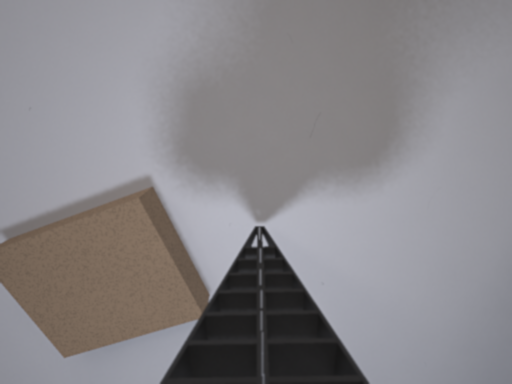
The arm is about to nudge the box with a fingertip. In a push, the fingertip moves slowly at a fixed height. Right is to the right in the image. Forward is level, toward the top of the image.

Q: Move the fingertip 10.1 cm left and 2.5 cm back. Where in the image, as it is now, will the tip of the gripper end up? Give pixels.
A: [123, 259]

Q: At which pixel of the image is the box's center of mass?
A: [105, 277]

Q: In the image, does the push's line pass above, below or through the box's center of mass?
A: Above it

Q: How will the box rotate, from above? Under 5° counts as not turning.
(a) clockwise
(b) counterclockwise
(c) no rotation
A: b

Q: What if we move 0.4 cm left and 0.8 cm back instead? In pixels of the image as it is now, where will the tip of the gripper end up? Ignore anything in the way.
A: [253, 239]

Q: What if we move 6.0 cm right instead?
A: [344, 229]

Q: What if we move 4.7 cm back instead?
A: [259, 284]

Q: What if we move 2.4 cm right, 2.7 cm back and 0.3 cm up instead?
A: [292, 264]
